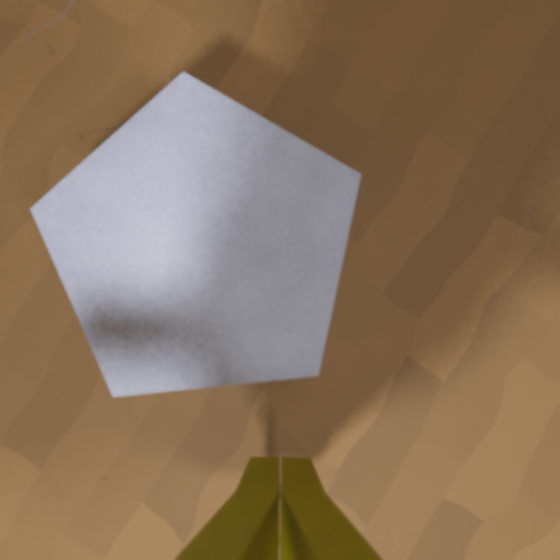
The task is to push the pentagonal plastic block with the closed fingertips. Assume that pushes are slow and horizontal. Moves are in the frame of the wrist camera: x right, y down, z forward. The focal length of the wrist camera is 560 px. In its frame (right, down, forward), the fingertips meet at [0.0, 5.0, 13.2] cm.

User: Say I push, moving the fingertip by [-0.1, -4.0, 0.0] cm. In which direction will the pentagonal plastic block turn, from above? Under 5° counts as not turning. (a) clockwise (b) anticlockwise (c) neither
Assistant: b

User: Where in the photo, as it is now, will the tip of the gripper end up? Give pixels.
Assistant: [274, 320]

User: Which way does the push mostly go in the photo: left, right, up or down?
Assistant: up

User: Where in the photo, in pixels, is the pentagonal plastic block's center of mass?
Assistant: [211, 250]
